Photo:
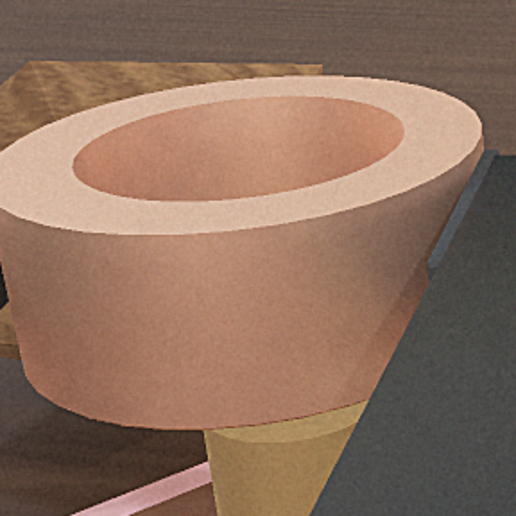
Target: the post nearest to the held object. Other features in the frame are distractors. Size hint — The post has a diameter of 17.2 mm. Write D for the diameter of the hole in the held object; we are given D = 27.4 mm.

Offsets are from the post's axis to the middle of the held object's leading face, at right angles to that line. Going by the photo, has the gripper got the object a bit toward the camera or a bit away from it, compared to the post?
A bit toward the camera, 1 mm.
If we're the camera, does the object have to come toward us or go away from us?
away from us
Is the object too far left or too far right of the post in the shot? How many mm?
Left, 1 mm
